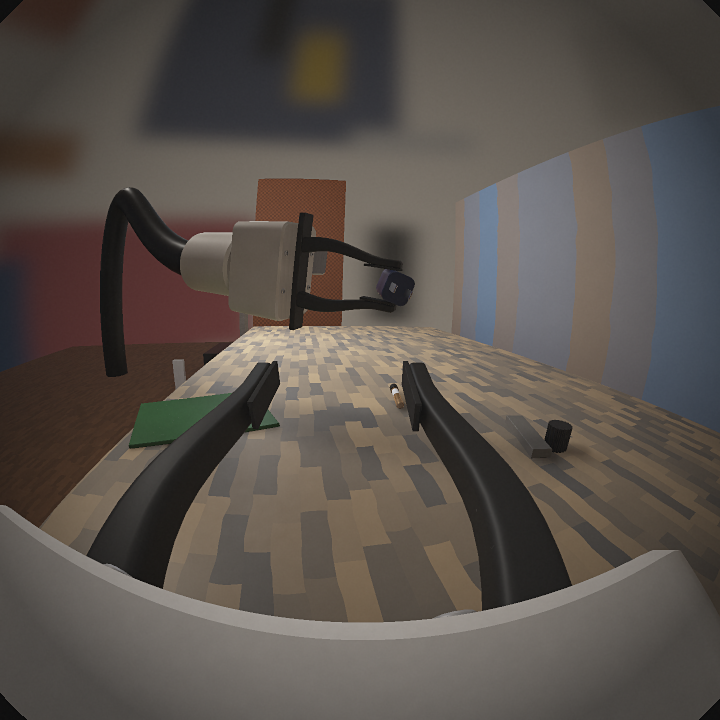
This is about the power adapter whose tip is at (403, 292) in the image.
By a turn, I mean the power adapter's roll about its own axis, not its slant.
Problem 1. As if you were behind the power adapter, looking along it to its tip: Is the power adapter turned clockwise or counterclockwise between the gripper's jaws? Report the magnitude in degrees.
Counterclockwise, 15 degrees

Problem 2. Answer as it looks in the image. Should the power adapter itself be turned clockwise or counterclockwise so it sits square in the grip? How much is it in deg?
Counterclockwise, 15 degrees

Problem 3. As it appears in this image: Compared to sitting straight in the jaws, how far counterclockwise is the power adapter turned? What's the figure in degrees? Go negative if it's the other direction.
-15
